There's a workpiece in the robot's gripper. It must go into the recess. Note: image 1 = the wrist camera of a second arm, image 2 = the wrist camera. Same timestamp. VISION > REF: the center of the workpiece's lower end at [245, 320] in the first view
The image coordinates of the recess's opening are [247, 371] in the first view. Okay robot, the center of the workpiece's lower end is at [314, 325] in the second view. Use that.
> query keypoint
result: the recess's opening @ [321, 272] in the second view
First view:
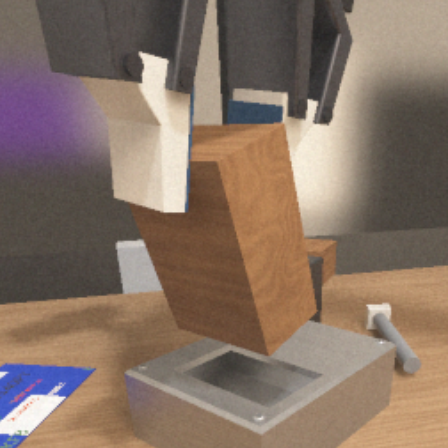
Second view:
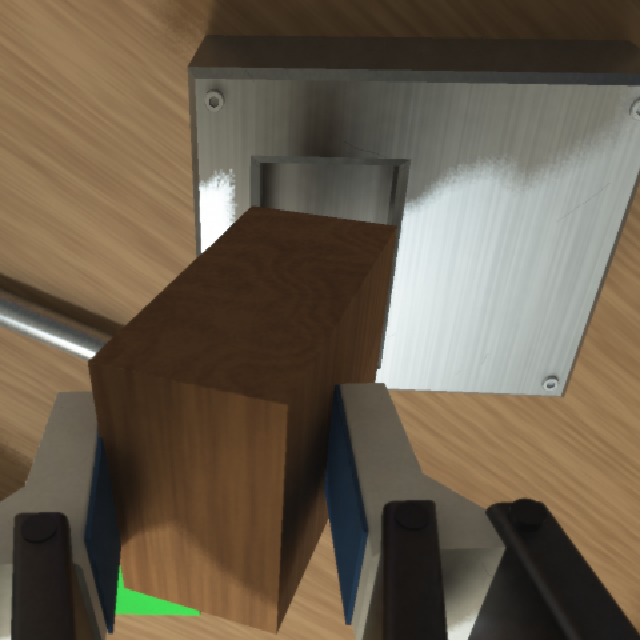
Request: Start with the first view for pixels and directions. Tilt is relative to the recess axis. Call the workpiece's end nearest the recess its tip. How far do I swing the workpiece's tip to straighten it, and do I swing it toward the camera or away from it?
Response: 12°, toward the camera
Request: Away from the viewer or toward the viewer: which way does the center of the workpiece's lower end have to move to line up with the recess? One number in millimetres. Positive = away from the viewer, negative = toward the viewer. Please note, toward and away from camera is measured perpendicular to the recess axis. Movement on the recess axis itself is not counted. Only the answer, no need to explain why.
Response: 2
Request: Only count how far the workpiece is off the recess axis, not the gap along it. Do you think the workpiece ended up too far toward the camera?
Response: Yes
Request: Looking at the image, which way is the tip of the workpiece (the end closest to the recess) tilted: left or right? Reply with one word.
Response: right
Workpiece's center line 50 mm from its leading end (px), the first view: [207, 187]
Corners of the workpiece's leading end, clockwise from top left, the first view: [178, 328], [226, 290], [317, 311], [269, 357]
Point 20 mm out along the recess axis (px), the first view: [245, 325]
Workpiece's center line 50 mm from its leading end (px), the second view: [225, 461]
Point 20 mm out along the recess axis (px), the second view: [321, 313]
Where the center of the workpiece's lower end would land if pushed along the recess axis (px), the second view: [315, 277]
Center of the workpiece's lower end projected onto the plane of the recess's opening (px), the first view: [247, 374]
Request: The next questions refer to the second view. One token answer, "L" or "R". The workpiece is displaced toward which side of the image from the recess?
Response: L
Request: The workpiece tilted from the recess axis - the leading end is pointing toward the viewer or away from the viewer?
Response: Away
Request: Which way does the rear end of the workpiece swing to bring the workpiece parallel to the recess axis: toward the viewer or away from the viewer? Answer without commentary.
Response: Away
